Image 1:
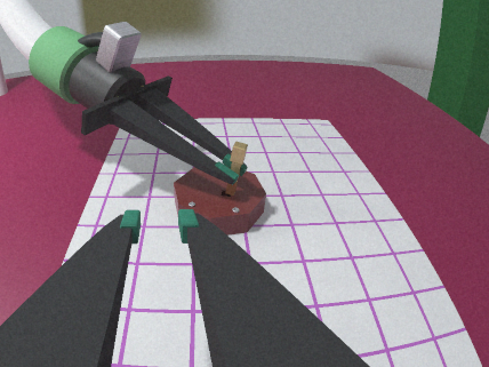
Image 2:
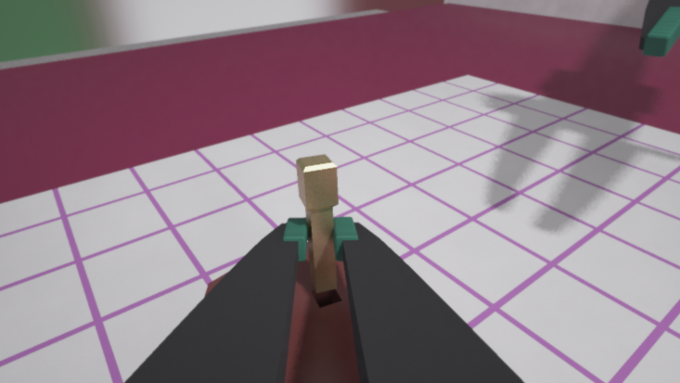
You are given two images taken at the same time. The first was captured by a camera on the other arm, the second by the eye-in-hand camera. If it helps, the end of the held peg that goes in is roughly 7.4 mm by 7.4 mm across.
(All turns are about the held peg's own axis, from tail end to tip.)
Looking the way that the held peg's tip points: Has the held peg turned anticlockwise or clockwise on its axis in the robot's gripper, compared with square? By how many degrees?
Anticlockwise, 16°
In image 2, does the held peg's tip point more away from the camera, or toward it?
Away
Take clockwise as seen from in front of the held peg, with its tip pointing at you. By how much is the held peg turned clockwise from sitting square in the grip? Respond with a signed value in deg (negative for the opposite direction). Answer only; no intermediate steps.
16
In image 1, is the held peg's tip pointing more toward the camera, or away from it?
Away
